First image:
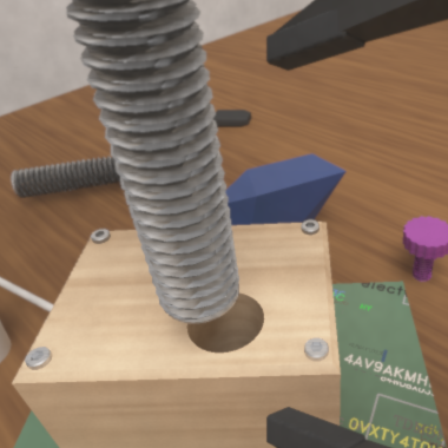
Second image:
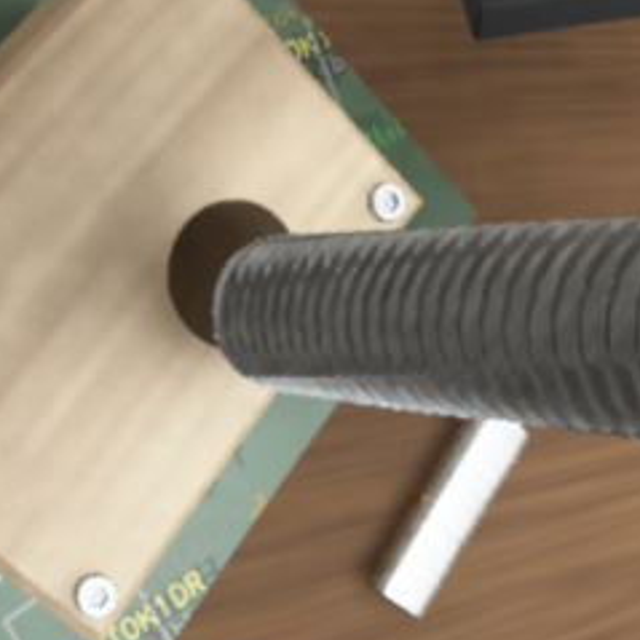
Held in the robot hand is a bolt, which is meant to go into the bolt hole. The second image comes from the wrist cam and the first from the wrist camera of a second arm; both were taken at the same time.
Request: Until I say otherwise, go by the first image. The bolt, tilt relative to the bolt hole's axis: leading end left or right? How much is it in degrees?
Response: 1° left

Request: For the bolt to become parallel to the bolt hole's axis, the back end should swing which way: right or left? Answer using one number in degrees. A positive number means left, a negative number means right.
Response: 1

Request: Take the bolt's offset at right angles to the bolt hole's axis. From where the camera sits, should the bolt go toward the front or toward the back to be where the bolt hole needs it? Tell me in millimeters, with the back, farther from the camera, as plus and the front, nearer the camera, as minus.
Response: +1.9 mm

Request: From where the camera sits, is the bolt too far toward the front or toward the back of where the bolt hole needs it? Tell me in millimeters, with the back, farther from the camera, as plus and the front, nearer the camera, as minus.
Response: -1.9 mm

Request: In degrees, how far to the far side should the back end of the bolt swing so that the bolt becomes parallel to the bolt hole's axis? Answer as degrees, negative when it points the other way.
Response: 3
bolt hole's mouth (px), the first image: (225, 320)
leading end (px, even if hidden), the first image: (200, 293)
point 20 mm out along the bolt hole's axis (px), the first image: (214, 266)
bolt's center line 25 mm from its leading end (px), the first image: (182, 214)
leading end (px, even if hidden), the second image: (275, 312)
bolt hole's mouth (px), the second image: (236, 274)
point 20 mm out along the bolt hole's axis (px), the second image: (295, 273)
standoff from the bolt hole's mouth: 14.2 mm
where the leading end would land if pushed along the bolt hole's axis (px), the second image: (234, 310)
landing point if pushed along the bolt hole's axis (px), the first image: (210, 330)

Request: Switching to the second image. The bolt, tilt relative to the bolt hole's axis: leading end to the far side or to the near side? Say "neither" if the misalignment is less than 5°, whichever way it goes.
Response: neither
